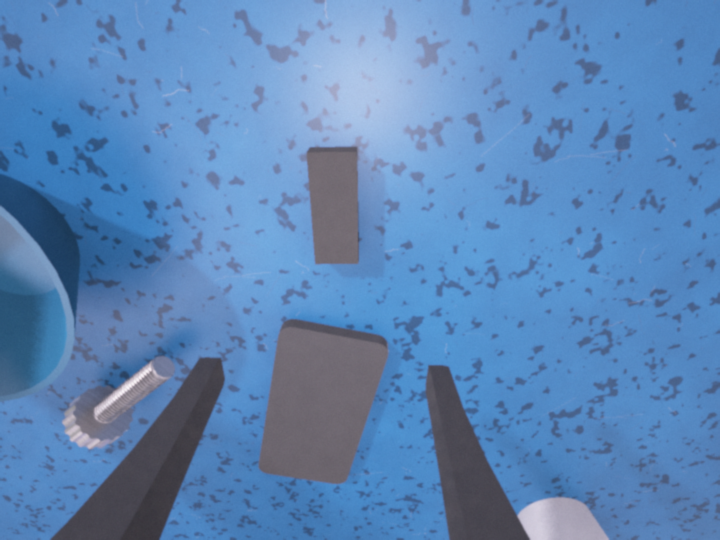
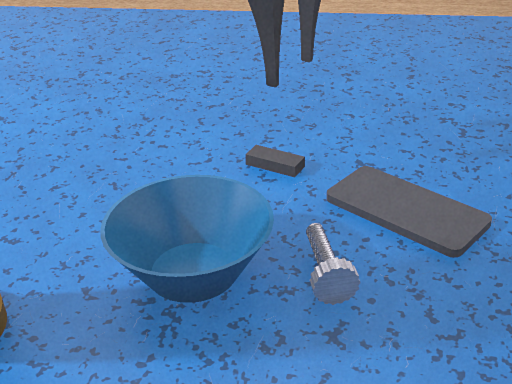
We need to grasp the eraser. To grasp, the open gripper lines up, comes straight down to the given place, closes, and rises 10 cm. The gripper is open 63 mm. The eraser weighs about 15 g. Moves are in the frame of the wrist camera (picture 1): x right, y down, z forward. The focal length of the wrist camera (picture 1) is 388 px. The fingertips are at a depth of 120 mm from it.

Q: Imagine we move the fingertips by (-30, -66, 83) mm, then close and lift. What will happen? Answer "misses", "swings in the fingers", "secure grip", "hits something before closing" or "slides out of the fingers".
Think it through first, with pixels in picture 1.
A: Open fingertips: (222, 202) and (342, 206)
Their height above the table: 6 mm
Way in: a finger hits the eraser at (342, 202).
Answer: hits something before closing

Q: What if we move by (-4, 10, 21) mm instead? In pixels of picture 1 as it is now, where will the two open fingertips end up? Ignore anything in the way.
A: (231, 380) and (404, 386)

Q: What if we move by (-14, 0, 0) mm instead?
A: (176, 368) and (380, 375)
